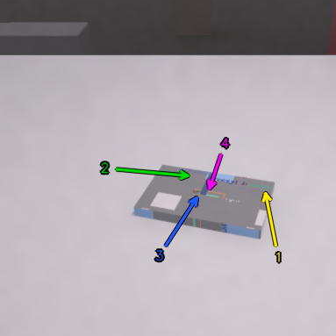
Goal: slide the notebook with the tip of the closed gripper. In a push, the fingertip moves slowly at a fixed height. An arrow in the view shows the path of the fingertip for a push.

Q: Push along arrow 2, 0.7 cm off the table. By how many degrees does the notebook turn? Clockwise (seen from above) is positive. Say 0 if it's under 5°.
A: 14
